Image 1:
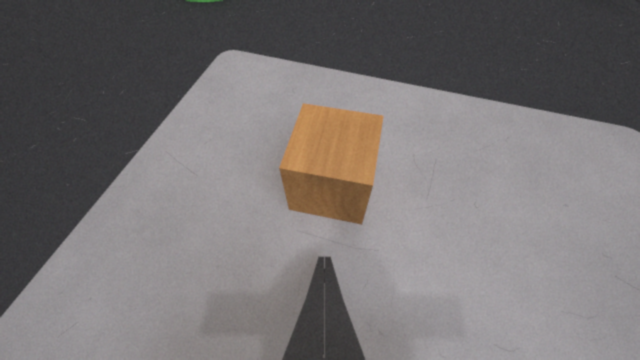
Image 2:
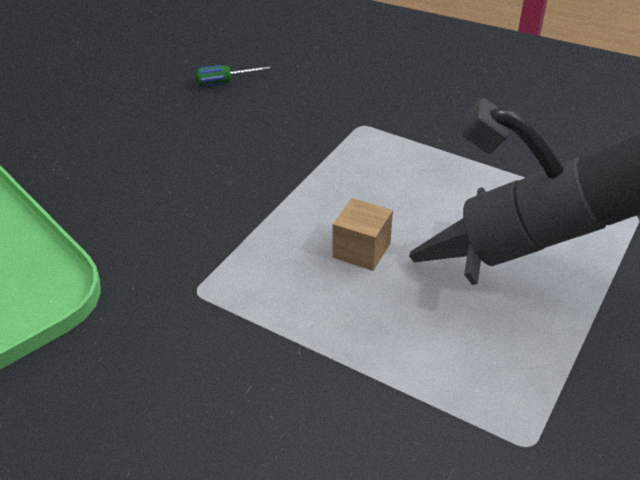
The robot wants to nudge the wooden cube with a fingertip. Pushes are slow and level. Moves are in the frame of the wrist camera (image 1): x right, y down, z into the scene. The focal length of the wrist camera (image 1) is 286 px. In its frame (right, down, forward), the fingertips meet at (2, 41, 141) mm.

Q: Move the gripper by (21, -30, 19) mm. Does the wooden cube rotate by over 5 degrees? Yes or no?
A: Yes
